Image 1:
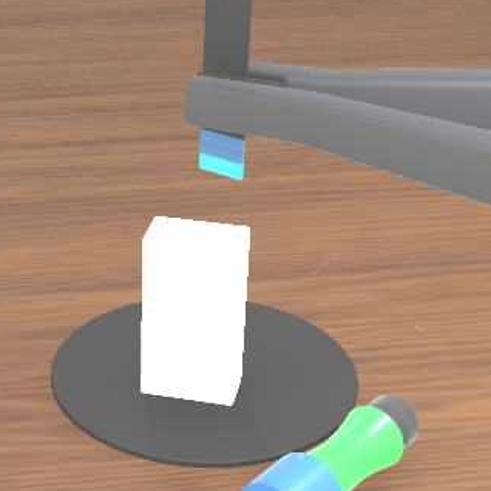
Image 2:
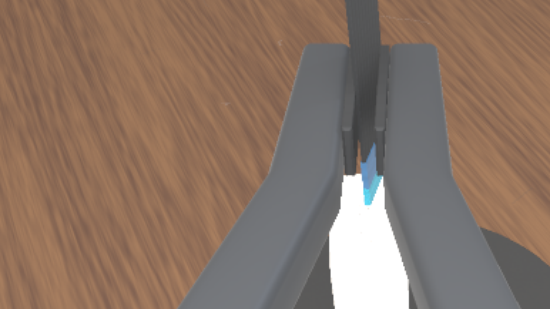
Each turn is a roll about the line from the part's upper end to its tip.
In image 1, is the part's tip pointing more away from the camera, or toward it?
away
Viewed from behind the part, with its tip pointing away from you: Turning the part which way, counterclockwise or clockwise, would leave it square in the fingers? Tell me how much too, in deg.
counterclockwise, 15°
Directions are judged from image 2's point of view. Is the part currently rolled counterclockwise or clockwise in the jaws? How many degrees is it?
clockwise, 15°
